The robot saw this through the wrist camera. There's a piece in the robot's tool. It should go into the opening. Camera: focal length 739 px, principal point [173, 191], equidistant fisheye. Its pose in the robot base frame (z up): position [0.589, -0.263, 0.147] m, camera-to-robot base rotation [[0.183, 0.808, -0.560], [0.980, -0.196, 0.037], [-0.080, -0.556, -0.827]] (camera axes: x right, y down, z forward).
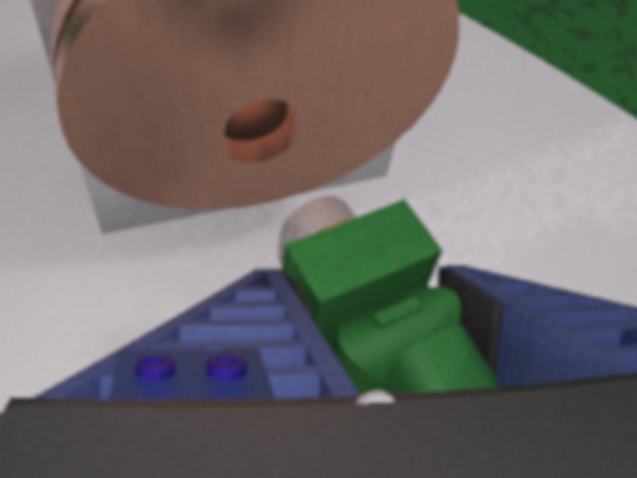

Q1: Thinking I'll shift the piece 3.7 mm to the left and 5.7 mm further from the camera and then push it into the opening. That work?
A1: Not yet. Swing the piece's back end 12.5° to the left and 2.3° further from the camera, pivoting on its leading end. Twist it 3.6° anticlockwise, as seen from its back end. Then make that move, and guide it straight in.
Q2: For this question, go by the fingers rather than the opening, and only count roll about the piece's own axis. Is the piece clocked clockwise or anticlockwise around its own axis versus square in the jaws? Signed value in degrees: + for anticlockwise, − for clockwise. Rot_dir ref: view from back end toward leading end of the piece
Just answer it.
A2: +2.8
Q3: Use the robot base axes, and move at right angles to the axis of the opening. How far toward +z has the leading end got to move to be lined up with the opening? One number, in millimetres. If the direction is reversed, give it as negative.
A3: -6.3
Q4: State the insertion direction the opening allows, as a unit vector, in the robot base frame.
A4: [-1.00, 0.00, 0.00]
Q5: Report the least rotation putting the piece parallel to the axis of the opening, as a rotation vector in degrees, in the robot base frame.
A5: [0, 5, -12]
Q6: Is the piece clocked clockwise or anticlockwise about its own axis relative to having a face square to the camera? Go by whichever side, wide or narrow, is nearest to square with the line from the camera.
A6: Clockwise
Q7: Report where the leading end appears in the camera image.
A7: [310, 230]
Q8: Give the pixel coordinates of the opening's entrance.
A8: [260, 132]
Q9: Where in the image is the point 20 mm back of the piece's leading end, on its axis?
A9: [359, 306]
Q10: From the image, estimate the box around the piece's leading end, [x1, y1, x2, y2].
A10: [277, 195, 343, 262]
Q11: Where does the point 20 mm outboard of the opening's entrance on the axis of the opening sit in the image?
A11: [283, 202]
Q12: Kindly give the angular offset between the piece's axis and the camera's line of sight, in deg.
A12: 60.4
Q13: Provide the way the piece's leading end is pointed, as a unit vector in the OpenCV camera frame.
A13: [-0.37, -0.70, 0.61]
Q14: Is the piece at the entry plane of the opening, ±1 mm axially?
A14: No
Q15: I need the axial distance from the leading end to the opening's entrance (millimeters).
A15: 31.9
